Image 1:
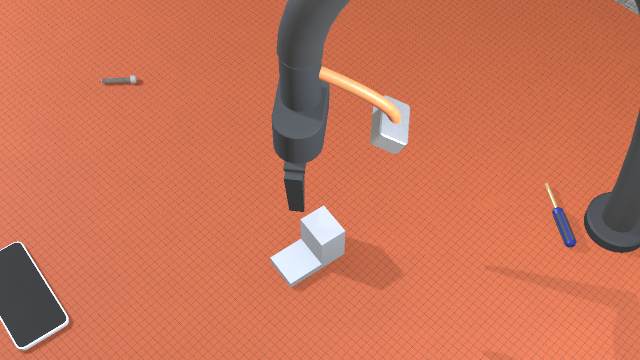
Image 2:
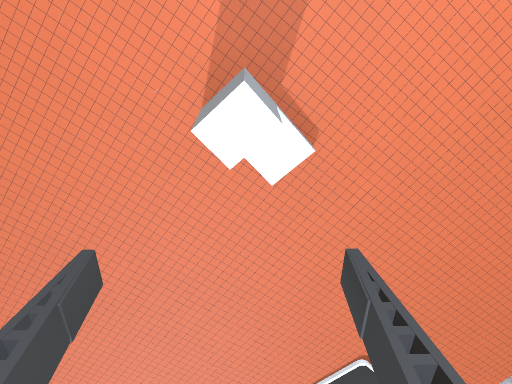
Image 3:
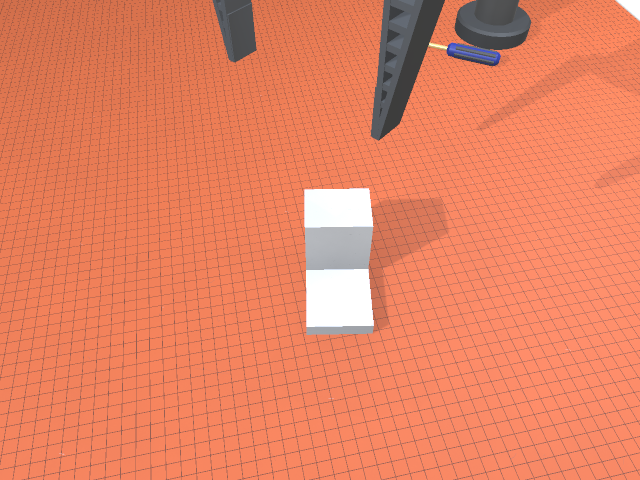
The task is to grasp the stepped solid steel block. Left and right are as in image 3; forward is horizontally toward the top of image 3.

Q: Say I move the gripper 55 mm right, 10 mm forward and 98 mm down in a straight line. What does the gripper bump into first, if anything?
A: Nothing
